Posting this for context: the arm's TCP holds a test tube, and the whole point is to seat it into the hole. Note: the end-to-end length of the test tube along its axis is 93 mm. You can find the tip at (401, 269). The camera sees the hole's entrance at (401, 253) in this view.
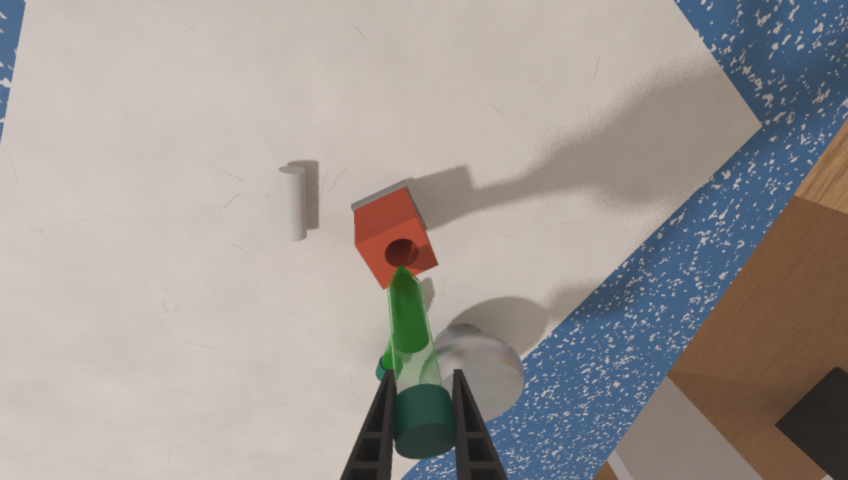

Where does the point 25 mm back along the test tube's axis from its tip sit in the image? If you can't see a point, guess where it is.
(405, 299)
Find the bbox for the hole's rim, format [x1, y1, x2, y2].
[384, 238, 418, 267]
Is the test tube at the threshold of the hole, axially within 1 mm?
No
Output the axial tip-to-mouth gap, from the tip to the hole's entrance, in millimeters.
3.8
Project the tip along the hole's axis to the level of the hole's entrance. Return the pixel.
(400, 265)
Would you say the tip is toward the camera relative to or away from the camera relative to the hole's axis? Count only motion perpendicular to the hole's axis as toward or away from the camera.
Away
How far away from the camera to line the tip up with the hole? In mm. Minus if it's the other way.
-7.3
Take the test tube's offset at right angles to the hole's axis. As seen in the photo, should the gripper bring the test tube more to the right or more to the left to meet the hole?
It should bring it more to the right.
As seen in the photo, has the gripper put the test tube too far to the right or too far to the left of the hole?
It has put it too far to the left.
